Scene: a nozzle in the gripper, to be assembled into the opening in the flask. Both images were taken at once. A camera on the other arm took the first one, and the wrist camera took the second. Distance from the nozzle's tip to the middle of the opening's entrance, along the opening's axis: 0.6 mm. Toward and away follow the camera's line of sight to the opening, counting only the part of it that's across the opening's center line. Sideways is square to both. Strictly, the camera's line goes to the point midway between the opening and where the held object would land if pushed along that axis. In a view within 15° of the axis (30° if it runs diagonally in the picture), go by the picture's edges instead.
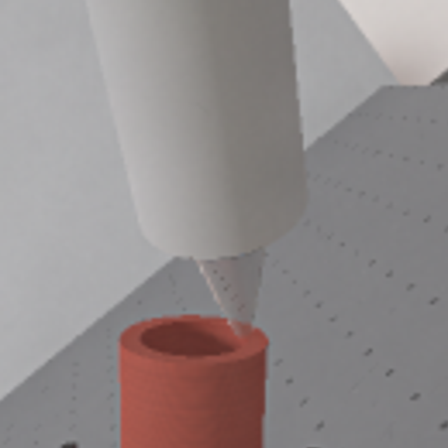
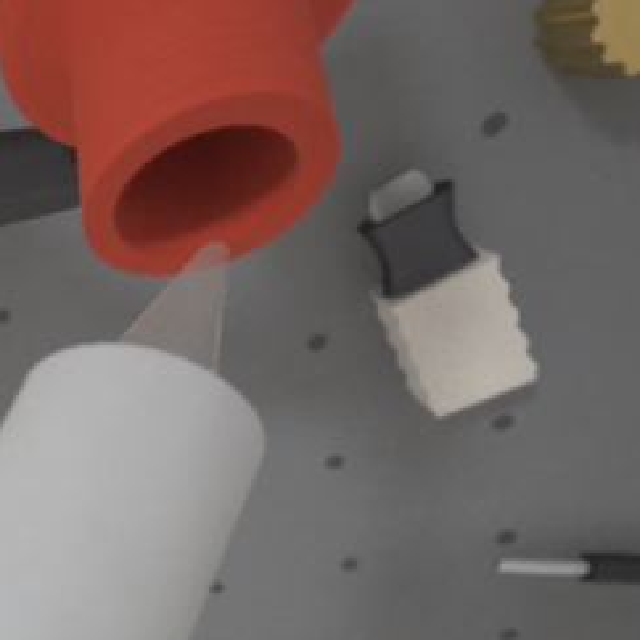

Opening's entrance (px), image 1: (193, 338)
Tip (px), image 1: (243, 331)
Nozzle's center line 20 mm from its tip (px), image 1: (222, 203)
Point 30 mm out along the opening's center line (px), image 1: (198, 92)
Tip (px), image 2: (215, 251)
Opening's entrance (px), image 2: (201, 198)
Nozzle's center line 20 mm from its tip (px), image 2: (132, 428)
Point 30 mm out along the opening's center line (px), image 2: (250, 539)
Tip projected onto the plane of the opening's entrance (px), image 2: (214, 245)
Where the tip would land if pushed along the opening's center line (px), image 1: (243, 335)
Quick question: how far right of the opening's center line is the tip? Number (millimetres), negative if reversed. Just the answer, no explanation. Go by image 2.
0.4
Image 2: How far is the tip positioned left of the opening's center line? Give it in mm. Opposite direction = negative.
-0.4
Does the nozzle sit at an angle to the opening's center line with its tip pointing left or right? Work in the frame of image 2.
Right
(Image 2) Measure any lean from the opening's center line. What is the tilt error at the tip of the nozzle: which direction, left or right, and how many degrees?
Right, 22.2°
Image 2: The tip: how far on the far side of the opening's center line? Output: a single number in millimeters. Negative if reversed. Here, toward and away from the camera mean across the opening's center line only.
6.4
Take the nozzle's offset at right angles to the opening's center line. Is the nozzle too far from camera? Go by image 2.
Yes
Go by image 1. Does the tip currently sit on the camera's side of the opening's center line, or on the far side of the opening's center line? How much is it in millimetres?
Far side, 1.4 mm
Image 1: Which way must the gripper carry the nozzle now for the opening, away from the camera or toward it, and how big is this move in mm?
Toward the camera, 1.4 mm.
